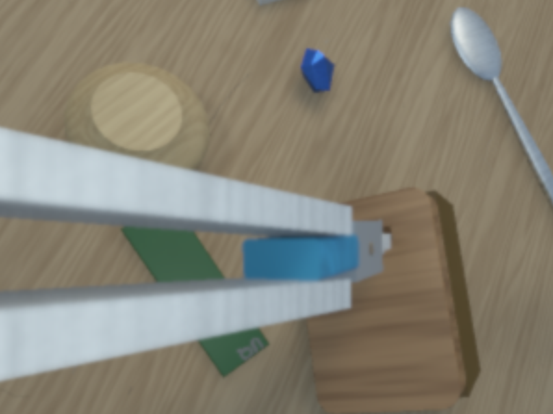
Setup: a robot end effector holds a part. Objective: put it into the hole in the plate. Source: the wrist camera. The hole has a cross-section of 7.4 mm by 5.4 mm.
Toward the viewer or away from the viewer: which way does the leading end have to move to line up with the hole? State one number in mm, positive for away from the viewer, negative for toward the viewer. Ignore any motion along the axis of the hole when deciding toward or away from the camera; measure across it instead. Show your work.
Leading end at (381, 241), hole at (382, 234)
Gap along the axis ≈ 8.6 mm
Pushed straight in, it lands at (388, 242)
Its miss has a component of 7.9 px toward the viewer
Scale that way ≈ 2.61 px/mm
Offset = 7.9 / 2.61 = 3.0 mm
Final answer: 3.0

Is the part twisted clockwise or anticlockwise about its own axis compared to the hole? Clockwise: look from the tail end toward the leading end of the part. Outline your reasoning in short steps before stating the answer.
Across its leading end, its midline runs from (381, 234) to (381, 248)
Matched to the hole, that would run from (379, 234) to (382, 248)
So it's rolled about 10° clockwise
Final answer: Clockwise

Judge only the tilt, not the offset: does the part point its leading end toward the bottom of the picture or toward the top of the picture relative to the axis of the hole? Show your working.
Leading end at (381, 241)
50 mm back along its center line: (320, 252)
If it were straight, that would be at (317, 230)
The difference has a component of 21.3 px toward the bottom of the picture
At about 4.17 px/mm, that's 21.3 / 4.17 = 5.1 mm
Its tail end leans asin(5.1 / 50) = 6° that way, so its leading end points toward the top of the picture
Final answer: Up

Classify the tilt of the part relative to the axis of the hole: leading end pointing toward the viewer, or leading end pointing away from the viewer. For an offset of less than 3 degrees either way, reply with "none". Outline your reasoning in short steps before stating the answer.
Leading end at (381, 241)
50 mm back along its center line: (320, 252)
If it were straight, that would be at (317, 230)
The difference has a component of 7.2 px toward the viewer
At about 3.76 px/mm, that's 7.2 / 3.76 = 1.9 mm
Its tail end leans asin(1.9 / 50) = 2° that way, so its leading end points away from the viewer
Final answer: none
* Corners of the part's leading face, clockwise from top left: (371, 234), (390, 234), (391, 248), (371, 248)
